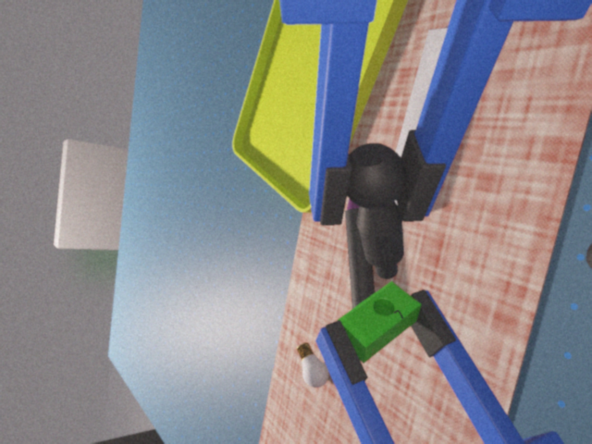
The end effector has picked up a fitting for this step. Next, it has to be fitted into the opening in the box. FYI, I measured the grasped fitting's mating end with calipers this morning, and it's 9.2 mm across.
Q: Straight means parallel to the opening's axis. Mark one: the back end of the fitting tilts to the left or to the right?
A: left
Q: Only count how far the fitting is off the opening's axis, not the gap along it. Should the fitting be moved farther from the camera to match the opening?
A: No
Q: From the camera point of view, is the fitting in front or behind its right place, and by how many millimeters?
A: Behind, 2.8 mm
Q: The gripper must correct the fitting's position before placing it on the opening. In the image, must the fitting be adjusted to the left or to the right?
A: To the right
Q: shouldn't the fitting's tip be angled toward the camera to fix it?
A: yes
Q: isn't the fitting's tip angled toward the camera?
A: no
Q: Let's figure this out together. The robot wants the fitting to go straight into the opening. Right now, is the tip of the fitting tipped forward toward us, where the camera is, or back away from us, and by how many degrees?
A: Back away from us, 5 degrees.
